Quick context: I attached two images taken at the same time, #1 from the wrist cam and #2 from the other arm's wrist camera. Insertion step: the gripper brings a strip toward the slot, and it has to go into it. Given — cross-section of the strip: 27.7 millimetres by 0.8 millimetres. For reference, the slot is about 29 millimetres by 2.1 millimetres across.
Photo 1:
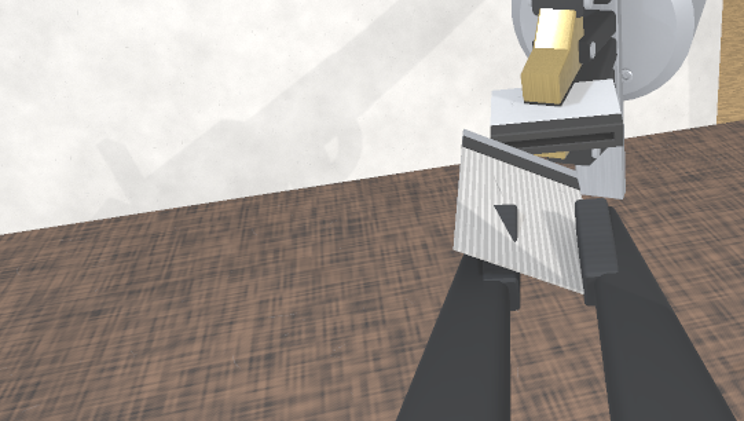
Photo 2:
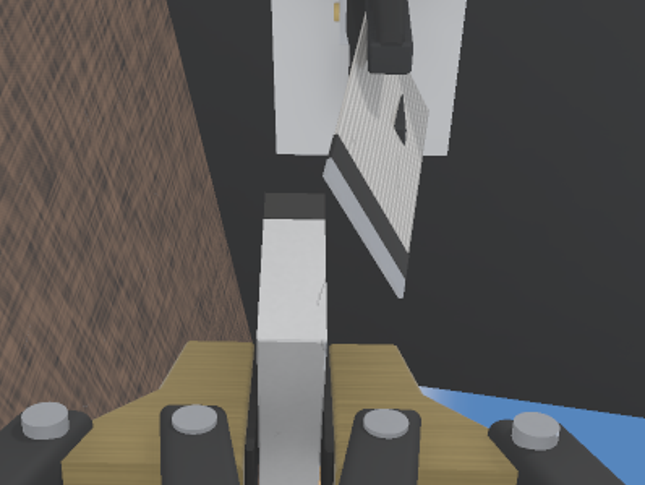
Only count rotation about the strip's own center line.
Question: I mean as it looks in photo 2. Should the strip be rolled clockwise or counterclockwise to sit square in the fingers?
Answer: Clockwise
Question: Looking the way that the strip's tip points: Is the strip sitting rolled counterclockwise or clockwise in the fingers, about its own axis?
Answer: Clockwise
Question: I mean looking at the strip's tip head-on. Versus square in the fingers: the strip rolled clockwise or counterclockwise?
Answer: Counterclockwise
